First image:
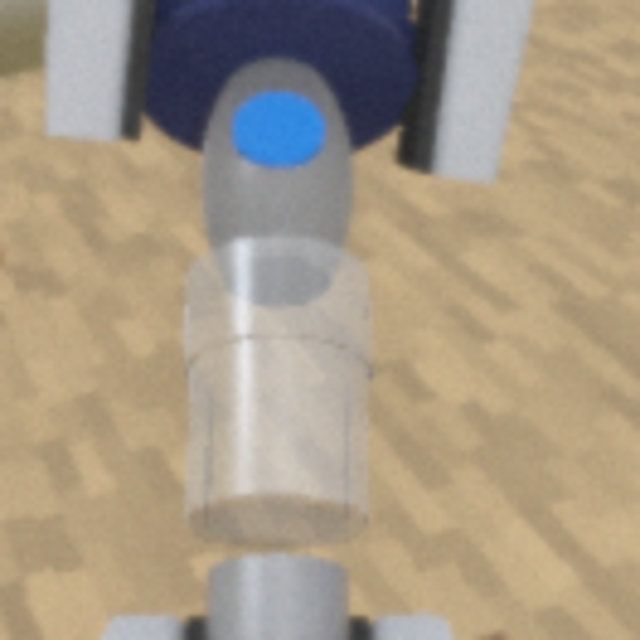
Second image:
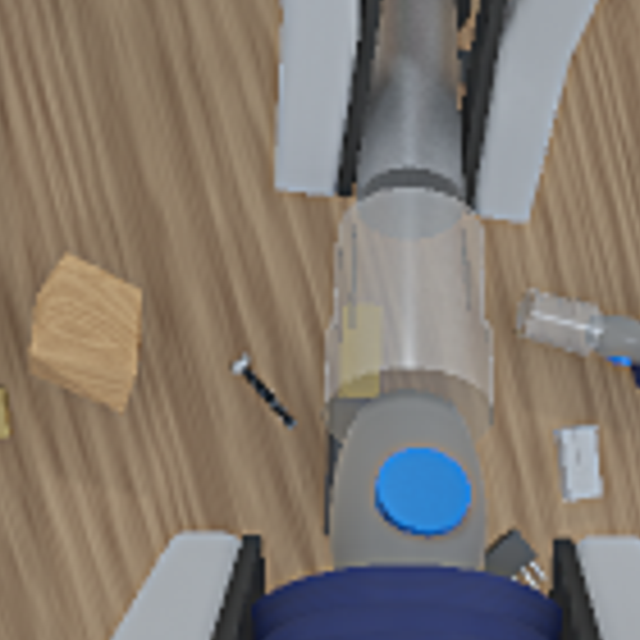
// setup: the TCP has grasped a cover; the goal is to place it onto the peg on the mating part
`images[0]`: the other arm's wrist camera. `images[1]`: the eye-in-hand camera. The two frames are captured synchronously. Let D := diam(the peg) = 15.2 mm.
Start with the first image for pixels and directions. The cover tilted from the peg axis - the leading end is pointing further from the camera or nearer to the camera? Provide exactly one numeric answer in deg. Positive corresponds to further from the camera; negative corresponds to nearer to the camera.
0
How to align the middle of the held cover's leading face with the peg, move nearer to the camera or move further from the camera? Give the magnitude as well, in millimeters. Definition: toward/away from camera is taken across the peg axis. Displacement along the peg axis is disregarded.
nearer, 0.1 mm
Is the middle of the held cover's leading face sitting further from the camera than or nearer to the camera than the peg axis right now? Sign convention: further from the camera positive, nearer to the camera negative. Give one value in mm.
0.1
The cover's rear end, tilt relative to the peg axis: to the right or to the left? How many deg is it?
0°
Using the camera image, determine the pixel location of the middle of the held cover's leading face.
[277, 525]
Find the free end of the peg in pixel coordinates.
[278, 574]
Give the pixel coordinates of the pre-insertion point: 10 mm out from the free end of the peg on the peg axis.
[278, 486]
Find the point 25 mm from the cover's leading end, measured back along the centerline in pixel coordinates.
[277, 319]
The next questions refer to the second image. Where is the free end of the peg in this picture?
[409, 204]
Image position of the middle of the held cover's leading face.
[409, 234]
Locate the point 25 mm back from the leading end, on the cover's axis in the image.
[409, 384]
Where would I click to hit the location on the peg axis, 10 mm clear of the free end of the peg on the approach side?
[409, 259]
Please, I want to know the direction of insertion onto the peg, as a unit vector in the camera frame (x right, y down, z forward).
[0.02, -0.88, 0.47]
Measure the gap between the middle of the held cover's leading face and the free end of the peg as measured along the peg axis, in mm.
5.5 mm
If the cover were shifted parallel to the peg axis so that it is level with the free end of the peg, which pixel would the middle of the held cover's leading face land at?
[409, 205]
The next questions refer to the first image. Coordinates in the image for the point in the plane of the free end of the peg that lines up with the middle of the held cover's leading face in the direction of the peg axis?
[277, 574]
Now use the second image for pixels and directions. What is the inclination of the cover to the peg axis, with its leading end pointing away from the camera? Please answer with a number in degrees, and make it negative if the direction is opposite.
0
